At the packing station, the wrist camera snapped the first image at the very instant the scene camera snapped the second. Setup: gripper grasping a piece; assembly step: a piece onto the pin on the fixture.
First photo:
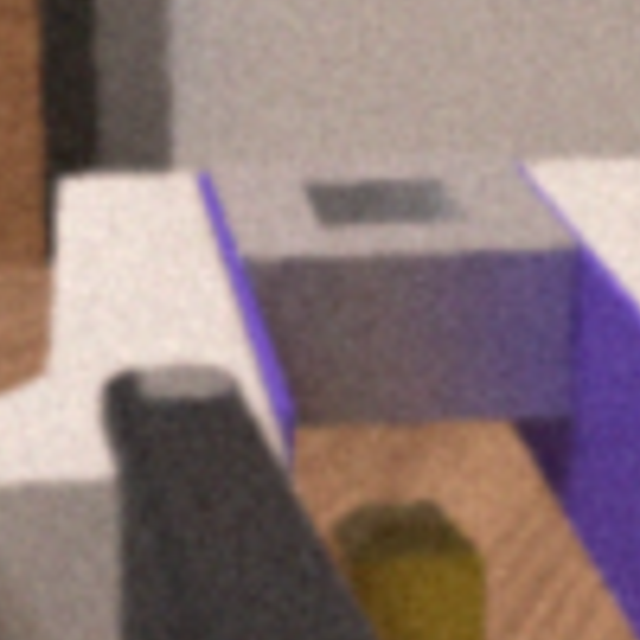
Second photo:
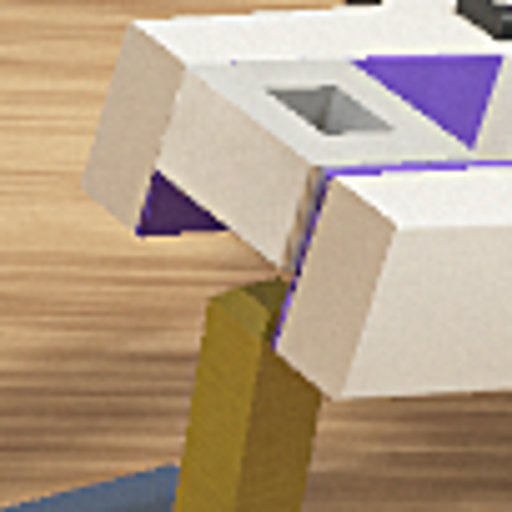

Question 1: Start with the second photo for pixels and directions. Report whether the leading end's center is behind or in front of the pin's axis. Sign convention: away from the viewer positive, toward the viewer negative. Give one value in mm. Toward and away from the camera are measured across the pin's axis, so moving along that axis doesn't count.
-0.9

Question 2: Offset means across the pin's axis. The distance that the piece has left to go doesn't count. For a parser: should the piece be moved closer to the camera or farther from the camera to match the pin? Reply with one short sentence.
It should be moved farther from the camera.

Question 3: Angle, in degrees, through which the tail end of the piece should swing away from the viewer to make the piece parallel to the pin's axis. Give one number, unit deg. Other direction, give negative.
-7

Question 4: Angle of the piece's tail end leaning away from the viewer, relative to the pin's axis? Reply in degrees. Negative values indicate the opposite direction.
7

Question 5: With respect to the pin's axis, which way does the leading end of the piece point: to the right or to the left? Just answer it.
Left

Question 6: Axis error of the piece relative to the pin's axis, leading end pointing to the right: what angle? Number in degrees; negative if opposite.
-7
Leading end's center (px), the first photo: (381, 363)
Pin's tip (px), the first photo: (403, 511)
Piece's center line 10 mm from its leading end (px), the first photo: (382, 217)
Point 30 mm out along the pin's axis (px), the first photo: (391, 56)
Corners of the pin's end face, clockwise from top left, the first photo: (361, 502), (434, 500), (448, 520), (372, 523)
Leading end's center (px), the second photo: (297, 213)
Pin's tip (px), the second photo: (274, 294)
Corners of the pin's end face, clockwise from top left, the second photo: (239, 286), (280, 276), (310, 302), (269, 312)
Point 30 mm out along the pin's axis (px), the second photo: (322, 21)
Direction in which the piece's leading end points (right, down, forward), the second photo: [-0.23, 0.91, 0.36]
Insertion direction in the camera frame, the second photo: [-0.08, 0.89, 0.44]
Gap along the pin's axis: 9.8 mm
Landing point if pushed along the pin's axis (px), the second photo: (281, 300)
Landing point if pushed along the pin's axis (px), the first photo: (385, 511)

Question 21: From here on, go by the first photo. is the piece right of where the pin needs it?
no

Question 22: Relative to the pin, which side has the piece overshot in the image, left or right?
Left
